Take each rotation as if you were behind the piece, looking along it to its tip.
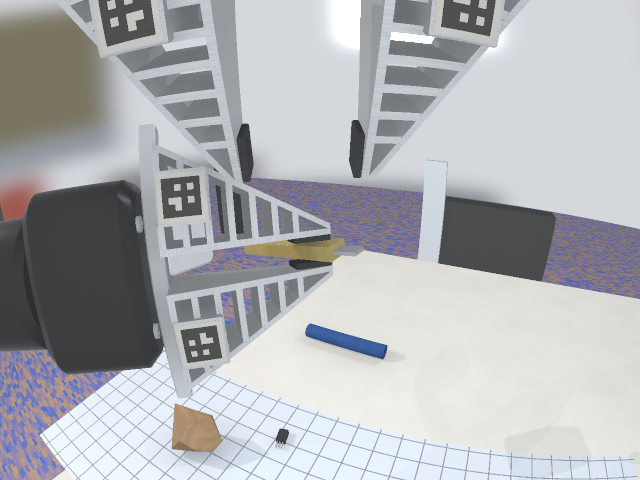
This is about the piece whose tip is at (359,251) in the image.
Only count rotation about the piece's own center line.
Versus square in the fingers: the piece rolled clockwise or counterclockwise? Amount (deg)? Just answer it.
Clockwise, 12 deg
